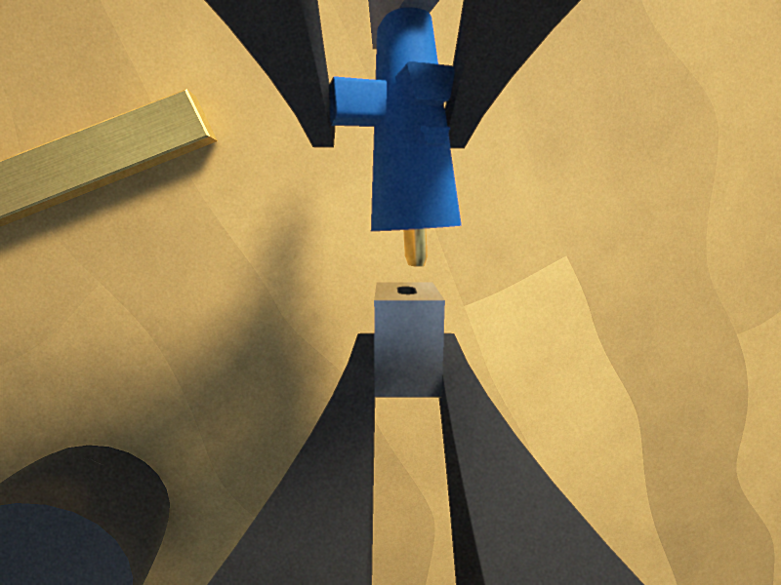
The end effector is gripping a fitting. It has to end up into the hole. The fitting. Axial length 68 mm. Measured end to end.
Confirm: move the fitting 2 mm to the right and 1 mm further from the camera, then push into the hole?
Not yet. That move goes the wrong way. Tilt the fitting's tail end 4.0° to the right, pivoting on its tip. Roll it 20.6° clockwise, as seen from its tail end. Move the fitting 2 mm to the left and 1 mm further from the camera. Then guide it straight in.
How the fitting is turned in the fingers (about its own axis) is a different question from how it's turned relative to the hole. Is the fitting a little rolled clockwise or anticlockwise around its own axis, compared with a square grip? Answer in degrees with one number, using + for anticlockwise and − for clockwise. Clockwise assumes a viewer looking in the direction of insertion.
20.5
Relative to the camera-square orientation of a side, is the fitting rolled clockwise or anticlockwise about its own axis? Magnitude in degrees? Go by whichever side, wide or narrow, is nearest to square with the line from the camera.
Anticlockwise, 25.1°
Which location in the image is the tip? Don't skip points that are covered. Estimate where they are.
(416, 265)
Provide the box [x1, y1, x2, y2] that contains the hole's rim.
[397, 286, 416, 294]
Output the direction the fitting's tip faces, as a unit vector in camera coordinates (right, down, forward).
[0.07, 0.98, 0.17]
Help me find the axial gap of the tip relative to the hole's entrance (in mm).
7 mm
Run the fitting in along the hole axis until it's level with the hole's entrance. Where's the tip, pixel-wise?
(415, 291)
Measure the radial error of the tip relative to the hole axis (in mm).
3 mm
